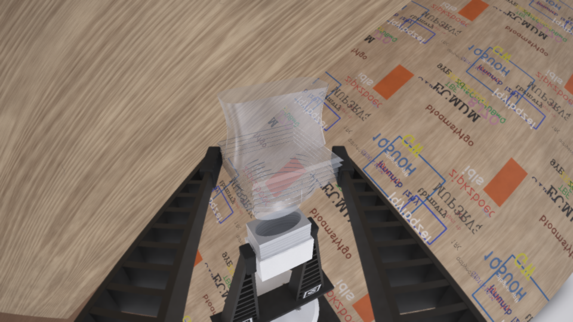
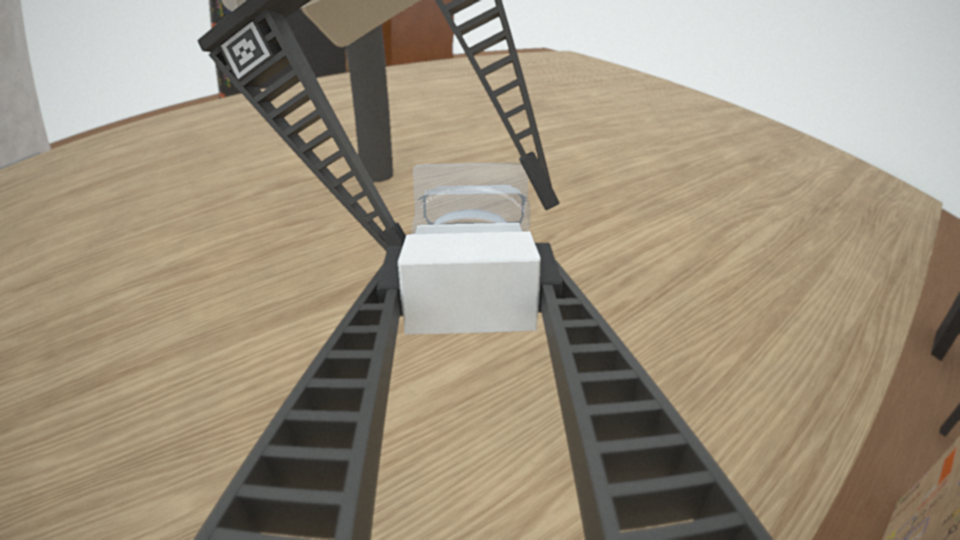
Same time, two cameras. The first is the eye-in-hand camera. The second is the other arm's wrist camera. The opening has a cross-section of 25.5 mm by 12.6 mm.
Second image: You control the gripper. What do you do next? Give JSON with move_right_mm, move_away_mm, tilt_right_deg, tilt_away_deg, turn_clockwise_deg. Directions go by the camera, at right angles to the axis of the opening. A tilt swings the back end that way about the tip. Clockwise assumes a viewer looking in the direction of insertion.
{"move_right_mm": 0.0, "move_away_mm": 0.1, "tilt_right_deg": -3, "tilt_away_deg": -5, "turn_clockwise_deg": 0}

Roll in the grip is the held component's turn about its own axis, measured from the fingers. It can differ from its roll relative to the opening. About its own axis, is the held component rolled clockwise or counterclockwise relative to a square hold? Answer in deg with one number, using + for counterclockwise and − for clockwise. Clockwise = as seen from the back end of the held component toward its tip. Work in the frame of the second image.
27
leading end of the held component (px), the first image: (278, 209)
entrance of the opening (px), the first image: (278, 223)
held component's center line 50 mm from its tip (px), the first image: (275, 109)
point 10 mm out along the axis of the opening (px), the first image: (277, 209)
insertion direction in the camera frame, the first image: [0.01, 0.79, 0.61]
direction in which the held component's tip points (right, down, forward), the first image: [0.01, 0.85, 0.53]
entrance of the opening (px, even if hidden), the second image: (468, 250)
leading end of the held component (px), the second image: (468, 237)
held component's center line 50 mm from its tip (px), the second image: (473, 207)
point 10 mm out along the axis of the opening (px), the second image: (468, 238)
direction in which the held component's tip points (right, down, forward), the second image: [-0.02, 0.31, -0.95]
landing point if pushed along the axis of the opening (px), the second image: (468, 249)
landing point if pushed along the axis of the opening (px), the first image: (278, 223)

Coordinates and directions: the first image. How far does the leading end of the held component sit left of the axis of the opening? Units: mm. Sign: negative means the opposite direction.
0
